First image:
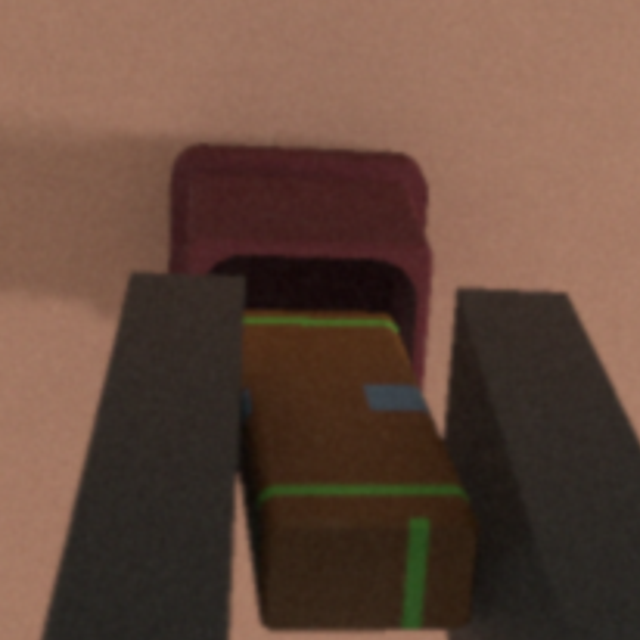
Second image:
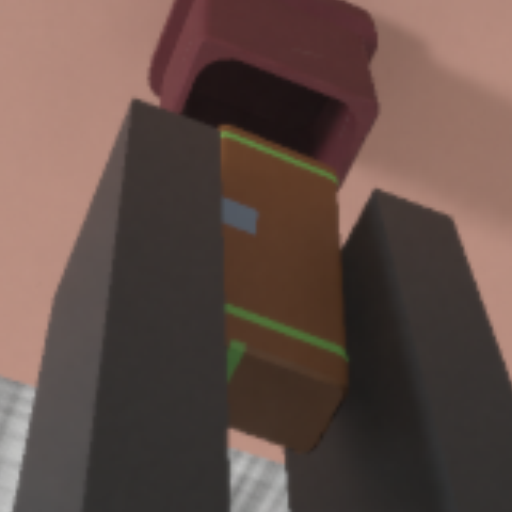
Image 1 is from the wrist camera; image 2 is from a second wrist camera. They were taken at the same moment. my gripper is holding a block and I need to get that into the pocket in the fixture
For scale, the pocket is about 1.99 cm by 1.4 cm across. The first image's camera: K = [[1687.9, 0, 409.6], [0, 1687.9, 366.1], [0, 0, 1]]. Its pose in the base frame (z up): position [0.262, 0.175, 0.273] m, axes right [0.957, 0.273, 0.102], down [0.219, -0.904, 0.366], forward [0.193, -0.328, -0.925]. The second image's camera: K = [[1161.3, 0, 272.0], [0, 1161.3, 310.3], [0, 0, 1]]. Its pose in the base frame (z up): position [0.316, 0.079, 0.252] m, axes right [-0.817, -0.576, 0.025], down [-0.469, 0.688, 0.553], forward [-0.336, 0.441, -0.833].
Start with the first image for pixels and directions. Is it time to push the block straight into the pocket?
Not yet. Swing the block's back end 3 deg left, pivoting on its tip. Then push it straight in.
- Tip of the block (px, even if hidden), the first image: (309, 355)
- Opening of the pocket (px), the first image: (307, 329)
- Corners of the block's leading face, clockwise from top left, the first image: (233, 313), (388, 316), (382, 395), (230, 394)
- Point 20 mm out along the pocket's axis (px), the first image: (318, 415)
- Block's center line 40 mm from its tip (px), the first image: (370, 577)
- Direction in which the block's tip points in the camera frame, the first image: [-0.15, -0.36, 0.92]
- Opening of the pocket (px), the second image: (265, 132)
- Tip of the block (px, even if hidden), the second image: (266, 176)
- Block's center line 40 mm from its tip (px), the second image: (252, 394)
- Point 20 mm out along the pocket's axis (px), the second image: (269, 216)
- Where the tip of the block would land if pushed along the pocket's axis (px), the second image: (264, 140)
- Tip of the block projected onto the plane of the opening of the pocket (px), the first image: (304, 319)
